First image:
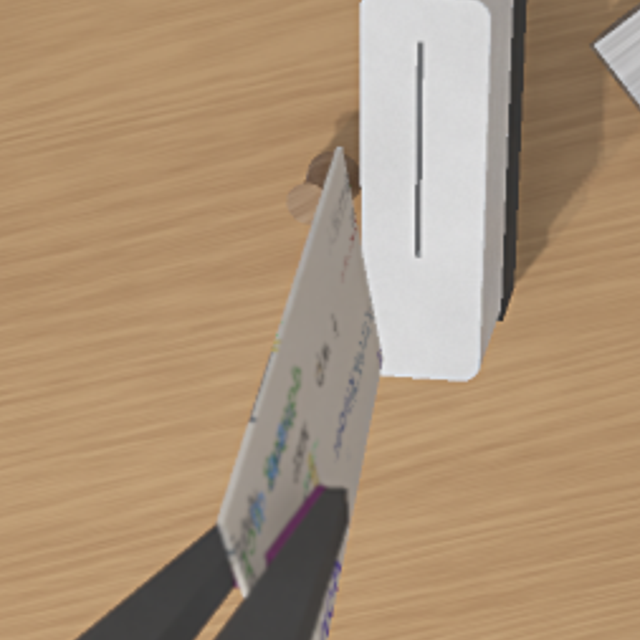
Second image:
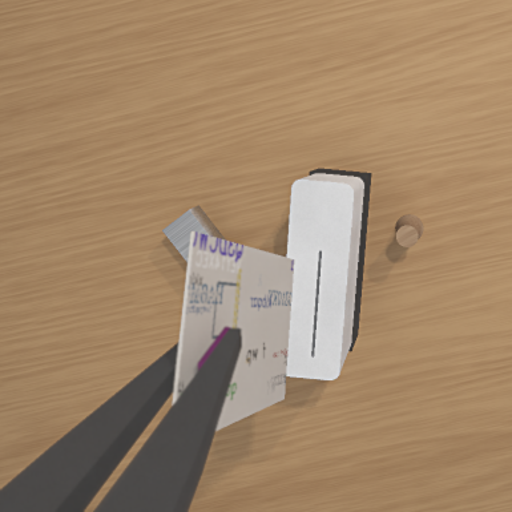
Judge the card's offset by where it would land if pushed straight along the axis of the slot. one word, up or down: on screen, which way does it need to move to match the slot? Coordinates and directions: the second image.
down

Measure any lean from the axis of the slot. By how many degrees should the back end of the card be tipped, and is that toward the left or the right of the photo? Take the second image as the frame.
4°, toward the right.

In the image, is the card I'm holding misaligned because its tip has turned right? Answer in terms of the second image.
Yes

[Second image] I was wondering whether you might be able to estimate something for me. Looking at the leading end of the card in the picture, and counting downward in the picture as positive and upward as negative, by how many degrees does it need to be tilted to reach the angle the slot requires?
-18°

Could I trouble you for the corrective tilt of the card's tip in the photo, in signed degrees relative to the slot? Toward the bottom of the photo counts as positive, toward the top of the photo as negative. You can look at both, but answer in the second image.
-18°

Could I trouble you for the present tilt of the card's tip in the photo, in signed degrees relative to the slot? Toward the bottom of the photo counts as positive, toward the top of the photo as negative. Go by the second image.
+18°

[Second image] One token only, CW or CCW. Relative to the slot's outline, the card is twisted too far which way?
CCW

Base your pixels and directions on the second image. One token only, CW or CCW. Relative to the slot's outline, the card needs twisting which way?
CW
